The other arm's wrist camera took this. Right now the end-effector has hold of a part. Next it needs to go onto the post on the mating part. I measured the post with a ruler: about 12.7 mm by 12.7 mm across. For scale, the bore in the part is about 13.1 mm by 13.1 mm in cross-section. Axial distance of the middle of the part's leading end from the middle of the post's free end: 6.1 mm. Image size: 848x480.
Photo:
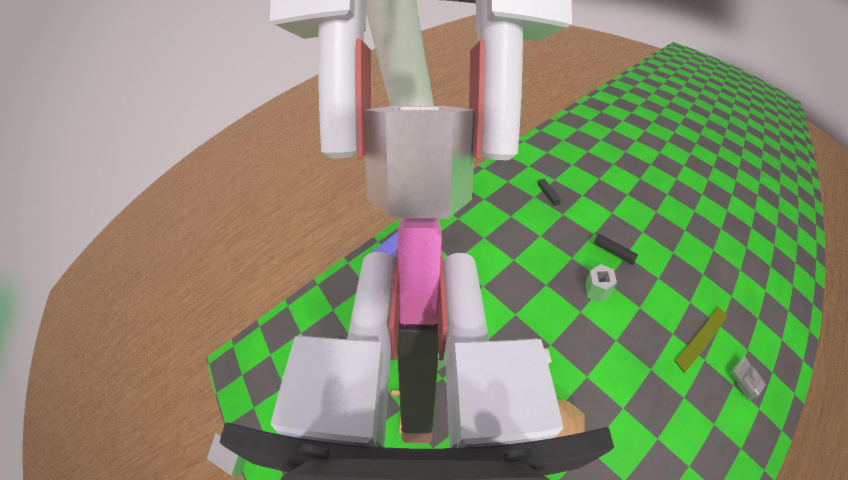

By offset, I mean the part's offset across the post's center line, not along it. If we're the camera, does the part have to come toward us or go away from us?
toward us
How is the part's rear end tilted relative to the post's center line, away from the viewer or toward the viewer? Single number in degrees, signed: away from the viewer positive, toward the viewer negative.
-1
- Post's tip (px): (419,222)
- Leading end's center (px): (419,200)
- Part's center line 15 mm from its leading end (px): (419,150)
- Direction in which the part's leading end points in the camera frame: [0.00, 0.89, 0.45]
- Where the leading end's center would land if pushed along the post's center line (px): (419,219)
